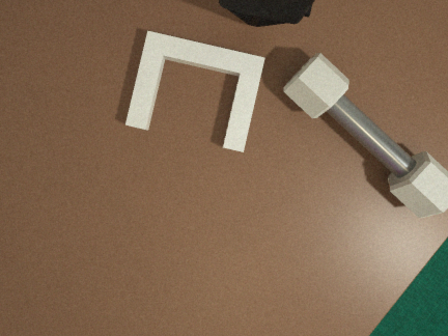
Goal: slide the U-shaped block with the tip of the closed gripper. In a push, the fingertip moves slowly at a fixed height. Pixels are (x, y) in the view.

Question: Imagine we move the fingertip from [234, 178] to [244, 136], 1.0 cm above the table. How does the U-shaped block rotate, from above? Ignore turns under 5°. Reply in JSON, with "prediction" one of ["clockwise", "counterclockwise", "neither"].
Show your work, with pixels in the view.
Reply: In the view, it goes mostly up.
The center of mass is at [198, 81].
The push's line passes right of the center of mass.
Pushing up, right of the center of mass, turns it counterclockwise.
Answer: {"prediction": "counterclockwise"}
